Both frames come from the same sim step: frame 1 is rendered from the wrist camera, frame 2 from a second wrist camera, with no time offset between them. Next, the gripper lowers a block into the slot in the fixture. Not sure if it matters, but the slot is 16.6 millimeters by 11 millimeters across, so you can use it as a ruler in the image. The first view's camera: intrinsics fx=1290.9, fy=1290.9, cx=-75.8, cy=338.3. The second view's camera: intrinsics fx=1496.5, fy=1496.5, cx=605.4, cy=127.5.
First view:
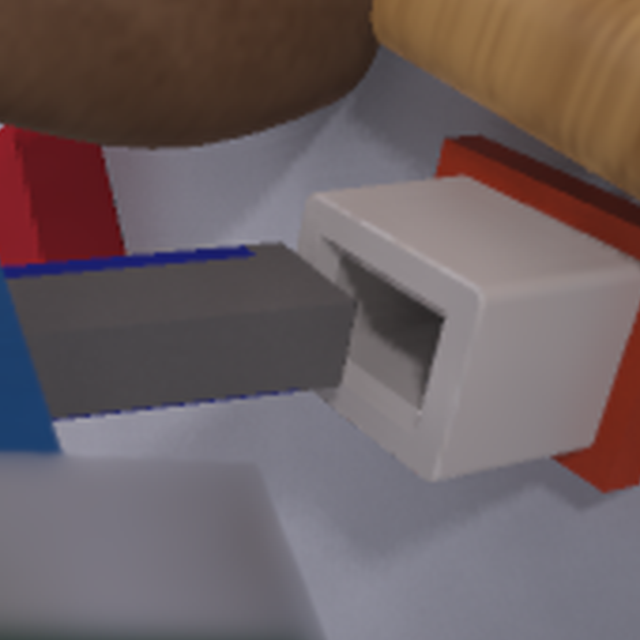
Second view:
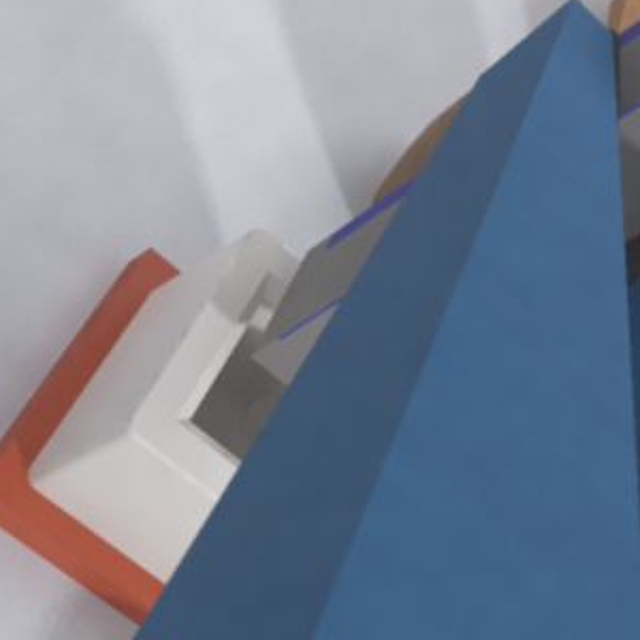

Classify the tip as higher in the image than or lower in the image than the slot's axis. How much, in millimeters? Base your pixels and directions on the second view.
higher, 3.1 mm
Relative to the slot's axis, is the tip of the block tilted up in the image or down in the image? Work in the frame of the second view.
down
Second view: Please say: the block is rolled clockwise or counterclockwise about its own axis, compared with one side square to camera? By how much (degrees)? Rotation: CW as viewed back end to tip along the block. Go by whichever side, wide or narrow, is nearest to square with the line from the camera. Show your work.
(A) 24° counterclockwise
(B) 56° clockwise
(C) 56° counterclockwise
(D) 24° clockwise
Across its tip, its midline runs from (281, 306) to (345, 359)
Square to the camera, that would run from (290, 297) to (337, 370)
So it's rolled about 24° counterclockwise
Final answer: A
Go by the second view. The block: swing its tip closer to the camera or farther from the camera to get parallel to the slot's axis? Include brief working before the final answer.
Tip at (313, 333)
30 mm back along its center line: (502, 212)
If it were straight, that would be at (495, 240)
The difference has a component of 20.8 px farther from the camera
At about 7.51 px/mm, that's 20.8 / 7.51 = 2.8 mm
Its back end leans asin(2.8 / 30) = 5° that way, so its tip points closer to the camera
Final answer: farther
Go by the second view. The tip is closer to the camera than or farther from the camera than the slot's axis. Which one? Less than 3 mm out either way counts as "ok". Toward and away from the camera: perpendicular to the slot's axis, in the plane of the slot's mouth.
farther
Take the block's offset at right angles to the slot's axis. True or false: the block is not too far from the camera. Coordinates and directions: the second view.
False
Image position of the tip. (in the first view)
(314, 311)
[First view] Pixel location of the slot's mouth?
(366, 332)
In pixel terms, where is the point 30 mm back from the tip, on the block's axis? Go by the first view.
(61, 337)
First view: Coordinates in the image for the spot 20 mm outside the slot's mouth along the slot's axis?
(208, 358)
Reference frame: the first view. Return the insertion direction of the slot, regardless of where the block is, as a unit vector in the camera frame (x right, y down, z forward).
[0.93, -0.14, 0.35]
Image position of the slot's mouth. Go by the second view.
(277, 384)
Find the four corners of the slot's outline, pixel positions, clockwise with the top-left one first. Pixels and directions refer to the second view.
(273, 293), (349, 356), (281, 481), (198, 416)
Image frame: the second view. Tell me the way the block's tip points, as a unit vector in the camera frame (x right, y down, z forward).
[-0.70, 0.46, 0.55]
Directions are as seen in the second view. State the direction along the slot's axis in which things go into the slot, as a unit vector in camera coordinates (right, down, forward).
[-0.68, 0.37, 0.63]
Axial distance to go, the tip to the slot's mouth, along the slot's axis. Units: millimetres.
2.2 mm
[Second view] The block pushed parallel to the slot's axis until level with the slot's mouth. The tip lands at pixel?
(302, 339)
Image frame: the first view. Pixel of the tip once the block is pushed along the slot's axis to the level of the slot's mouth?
(330, 309)
